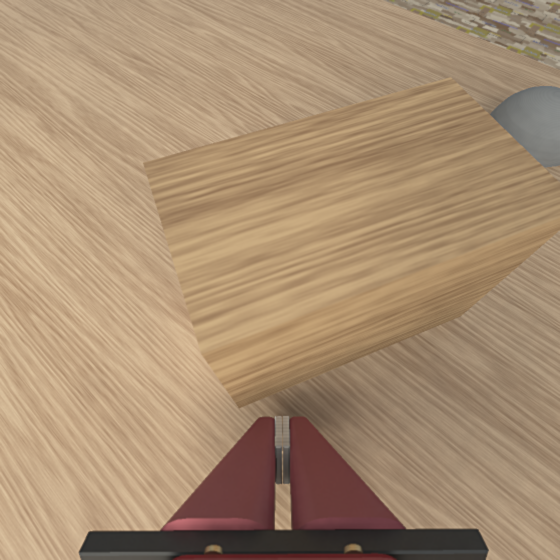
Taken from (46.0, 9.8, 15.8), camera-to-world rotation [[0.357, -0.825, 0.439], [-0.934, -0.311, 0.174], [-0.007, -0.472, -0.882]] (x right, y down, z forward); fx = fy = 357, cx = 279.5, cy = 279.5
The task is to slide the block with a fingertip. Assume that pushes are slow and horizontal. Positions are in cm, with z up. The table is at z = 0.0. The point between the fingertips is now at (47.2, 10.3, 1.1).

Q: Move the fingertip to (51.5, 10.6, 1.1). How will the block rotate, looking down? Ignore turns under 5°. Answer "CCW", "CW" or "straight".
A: CW

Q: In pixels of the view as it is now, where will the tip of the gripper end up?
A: (311, 330)
